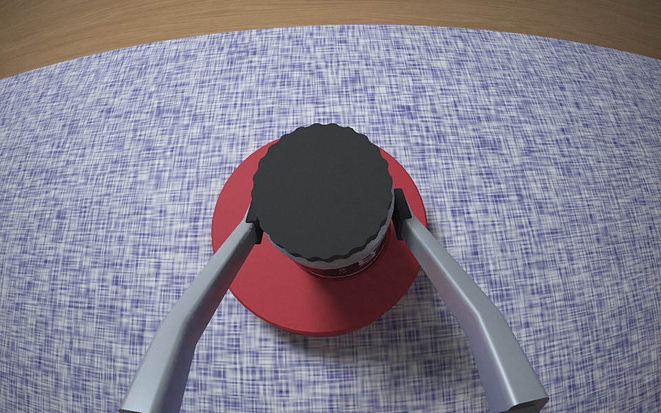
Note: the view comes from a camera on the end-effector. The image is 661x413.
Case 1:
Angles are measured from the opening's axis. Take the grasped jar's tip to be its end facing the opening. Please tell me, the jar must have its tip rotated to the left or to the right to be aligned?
To the left.
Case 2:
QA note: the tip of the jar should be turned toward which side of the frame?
Left
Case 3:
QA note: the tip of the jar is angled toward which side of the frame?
Right
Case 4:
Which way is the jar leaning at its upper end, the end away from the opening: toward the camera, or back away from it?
Toward the camera
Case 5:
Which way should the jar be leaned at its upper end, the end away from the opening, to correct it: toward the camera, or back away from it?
Back away from it
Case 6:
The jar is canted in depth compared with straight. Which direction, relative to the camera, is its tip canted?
Away from the camera
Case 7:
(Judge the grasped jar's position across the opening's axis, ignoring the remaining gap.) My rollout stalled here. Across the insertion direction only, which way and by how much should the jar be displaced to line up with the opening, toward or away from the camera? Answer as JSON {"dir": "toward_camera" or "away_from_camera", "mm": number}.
{"dir": "away_from_camera", "mm": 3}
